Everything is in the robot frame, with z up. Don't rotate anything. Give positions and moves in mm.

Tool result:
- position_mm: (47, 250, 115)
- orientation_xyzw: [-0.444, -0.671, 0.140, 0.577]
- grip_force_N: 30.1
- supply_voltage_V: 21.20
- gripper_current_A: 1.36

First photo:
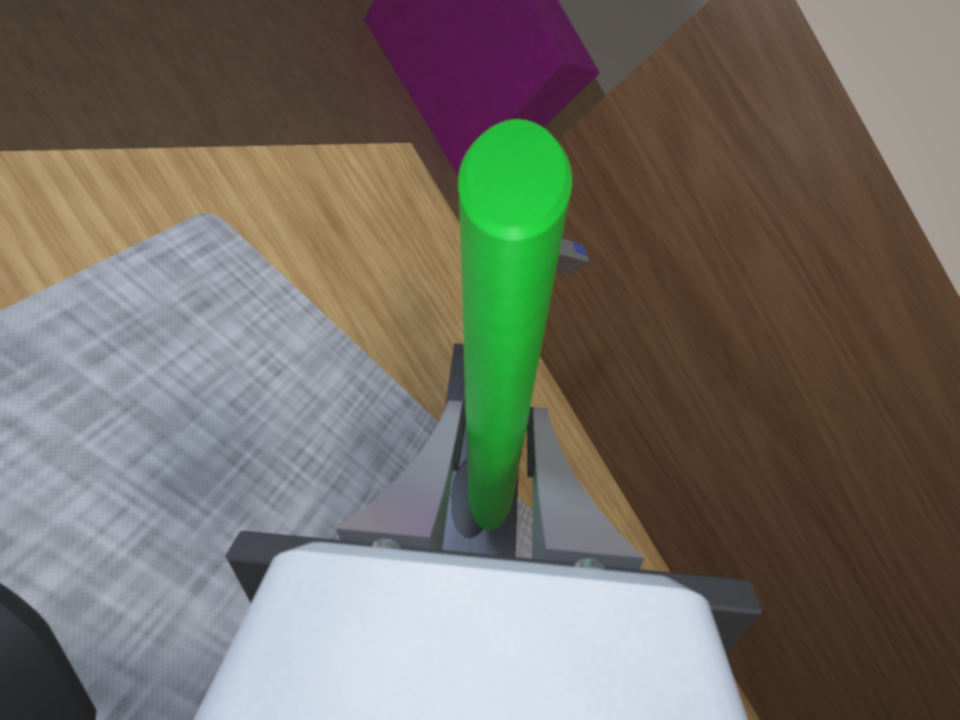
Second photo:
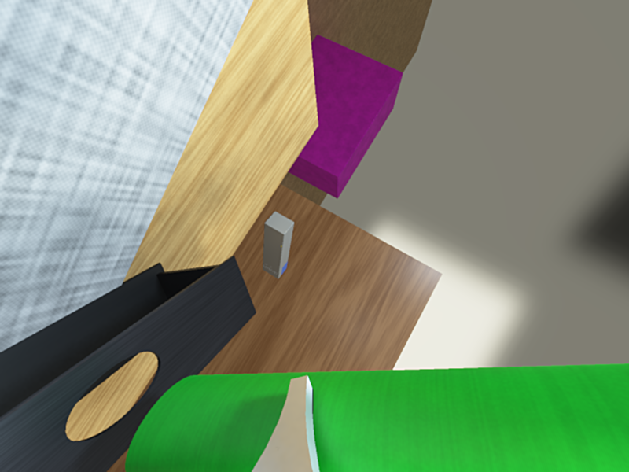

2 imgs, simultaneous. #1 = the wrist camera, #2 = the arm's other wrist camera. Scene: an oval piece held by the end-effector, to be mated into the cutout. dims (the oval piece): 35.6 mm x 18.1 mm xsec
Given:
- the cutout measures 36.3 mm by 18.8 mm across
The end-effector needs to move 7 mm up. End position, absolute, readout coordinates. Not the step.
(47, 250, 122)

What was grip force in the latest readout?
30.1 N
